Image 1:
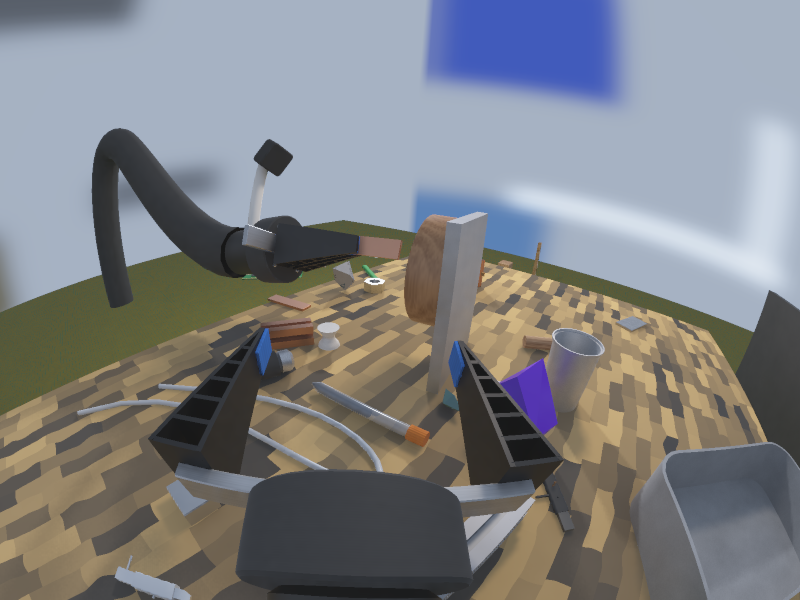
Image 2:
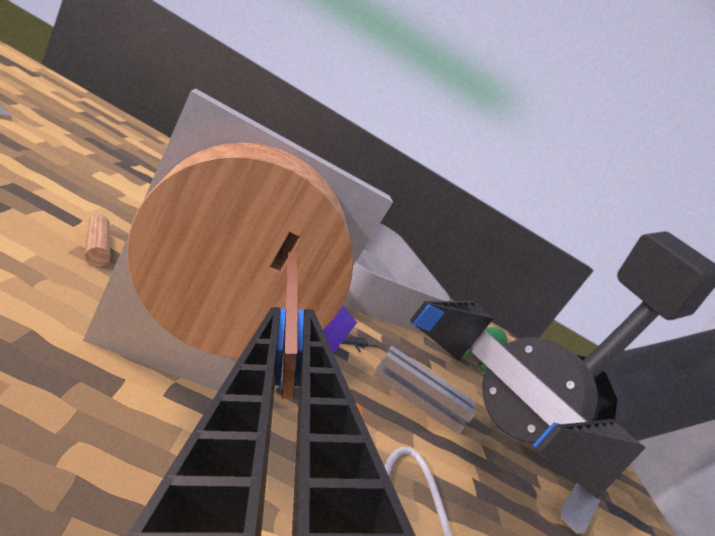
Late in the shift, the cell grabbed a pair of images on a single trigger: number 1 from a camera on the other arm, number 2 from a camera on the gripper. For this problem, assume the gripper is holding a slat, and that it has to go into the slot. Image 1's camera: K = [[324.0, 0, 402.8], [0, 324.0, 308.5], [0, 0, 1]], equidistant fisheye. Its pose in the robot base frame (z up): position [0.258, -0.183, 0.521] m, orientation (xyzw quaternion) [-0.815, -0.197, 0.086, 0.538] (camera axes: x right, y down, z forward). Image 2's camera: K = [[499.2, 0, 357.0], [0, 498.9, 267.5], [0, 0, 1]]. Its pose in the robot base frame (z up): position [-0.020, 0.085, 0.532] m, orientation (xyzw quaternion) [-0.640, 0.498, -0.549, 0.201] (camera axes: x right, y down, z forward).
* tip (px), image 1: [400, 250]
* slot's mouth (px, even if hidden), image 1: [422, 255]
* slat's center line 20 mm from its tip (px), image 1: [378, 247]
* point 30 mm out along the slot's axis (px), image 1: [389, 249]
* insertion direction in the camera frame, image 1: [0.91, 0.23, -0.35]
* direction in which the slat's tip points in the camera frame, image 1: [0.92, 0.18, -0.34]
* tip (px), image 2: [291, 271]
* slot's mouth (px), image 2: [284, 252]
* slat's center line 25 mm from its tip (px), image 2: [290, 306]
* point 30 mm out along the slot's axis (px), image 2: [282, 285]
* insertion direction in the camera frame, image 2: [-0.10, -0.42, 0.90]
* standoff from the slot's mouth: 18.8 mm
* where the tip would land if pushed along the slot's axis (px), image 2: [292, 251]
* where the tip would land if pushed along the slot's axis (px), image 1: [421, 254]
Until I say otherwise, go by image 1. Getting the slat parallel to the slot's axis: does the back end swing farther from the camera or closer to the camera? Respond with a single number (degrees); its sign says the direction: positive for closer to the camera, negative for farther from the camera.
-1
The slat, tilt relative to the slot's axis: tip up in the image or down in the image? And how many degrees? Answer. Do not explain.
3° up
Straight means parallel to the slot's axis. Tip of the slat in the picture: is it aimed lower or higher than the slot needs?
higher
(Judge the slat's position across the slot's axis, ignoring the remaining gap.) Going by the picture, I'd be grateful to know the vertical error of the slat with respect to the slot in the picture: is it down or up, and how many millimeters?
Up, 1.1 mm
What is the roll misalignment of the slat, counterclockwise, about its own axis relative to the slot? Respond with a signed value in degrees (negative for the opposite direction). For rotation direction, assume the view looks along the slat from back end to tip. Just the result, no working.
24
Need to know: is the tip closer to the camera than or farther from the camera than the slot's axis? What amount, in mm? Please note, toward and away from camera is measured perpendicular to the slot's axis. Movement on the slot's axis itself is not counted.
2.9 mm closer
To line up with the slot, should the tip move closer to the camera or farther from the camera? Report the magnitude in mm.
2.9 mm farther
